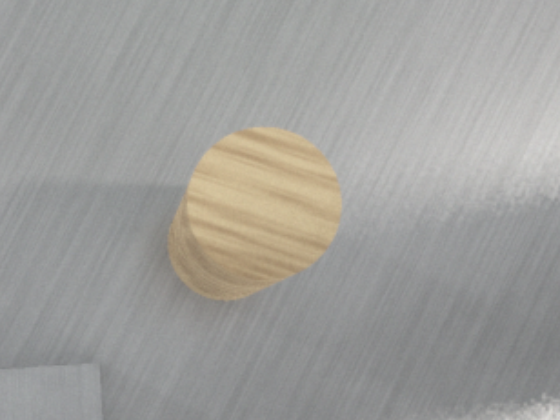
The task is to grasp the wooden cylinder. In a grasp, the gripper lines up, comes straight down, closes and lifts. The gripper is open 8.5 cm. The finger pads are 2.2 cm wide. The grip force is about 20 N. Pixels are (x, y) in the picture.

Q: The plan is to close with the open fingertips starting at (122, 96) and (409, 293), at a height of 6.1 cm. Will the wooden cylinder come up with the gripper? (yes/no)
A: yes
